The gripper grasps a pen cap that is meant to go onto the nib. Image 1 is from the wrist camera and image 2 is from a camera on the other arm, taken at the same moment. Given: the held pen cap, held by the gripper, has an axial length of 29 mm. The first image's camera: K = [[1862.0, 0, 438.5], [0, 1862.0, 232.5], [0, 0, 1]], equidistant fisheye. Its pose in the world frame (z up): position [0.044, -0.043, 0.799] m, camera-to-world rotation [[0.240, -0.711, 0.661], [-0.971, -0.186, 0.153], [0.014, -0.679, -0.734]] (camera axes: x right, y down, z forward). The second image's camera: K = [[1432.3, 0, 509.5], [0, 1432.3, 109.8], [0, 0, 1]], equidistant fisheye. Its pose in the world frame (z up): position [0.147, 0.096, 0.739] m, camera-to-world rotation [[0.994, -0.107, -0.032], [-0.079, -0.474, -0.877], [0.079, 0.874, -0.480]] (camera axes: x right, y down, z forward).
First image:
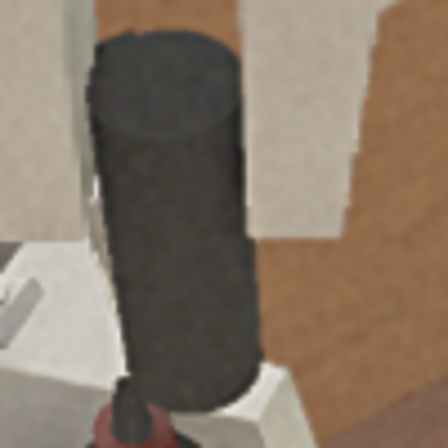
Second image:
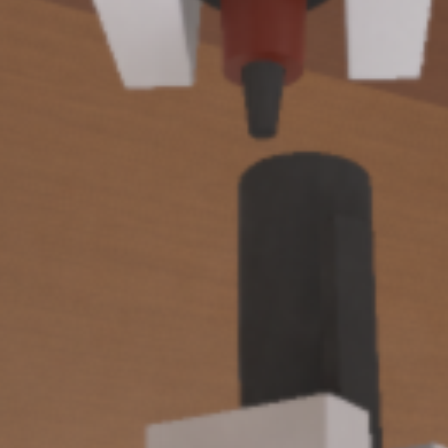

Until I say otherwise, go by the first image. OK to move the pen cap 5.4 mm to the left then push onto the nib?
Yes. It's already straight, so go ahead.
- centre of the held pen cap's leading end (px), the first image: (194, 362)
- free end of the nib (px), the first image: (127, 386)
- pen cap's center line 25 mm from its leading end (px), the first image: (169, 128)
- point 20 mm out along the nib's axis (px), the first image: (106, 211)
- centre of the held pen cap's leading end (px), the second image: (304, 179)
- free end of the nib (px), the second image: (262, 133)
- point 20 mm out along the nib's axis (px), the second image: (264, 384)
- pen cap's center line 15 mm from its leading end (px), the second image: (308, 359)
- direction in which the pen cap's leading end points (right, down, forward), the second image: [-0.08, -0.88, 0.46]
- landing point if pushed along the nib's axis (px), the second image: (304, 156)
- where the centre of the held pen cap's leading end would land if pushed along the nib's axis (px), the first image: (196, 378)
